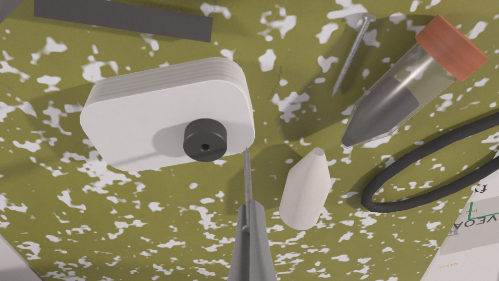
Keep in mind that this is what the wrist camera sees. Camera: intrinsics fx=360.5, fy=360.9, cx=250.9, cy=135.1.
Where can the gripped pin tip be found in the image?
x=246, y=147

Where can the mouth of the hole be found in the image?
x=205, y=147

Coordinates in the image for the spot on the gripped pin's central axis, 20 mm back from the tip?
x=248, y=189

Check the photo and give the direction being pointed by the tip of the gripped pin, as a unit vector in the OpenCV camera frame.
[-0.04, -0.69, 0.73]

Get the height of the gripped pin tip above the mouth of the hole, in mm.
2 mm

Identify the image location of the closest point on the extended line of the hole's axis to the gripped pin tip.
x=205, y=151

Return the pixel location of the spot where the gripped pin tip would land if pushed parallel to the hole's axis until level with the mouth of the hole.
x=246, y=143

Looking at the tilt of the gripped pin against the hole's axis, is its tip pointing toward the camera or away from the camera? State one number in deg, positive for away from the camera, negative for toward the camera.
-1

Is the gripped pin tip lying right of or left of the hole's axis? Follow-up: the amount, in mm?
right, 16 mm

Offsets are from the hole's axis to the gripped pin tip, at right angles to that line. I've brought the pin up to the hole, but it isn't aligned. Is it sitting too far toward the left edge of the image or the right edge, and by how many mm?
The right edge, 16 mm

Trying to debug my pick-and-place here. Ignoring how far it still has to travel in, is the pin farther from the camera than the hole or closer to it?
Closer

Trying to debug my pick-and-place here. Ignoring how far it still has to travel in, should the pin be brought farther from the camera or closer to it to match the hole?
Farther

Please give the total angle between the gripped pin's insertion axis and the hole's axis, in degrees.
1 degree
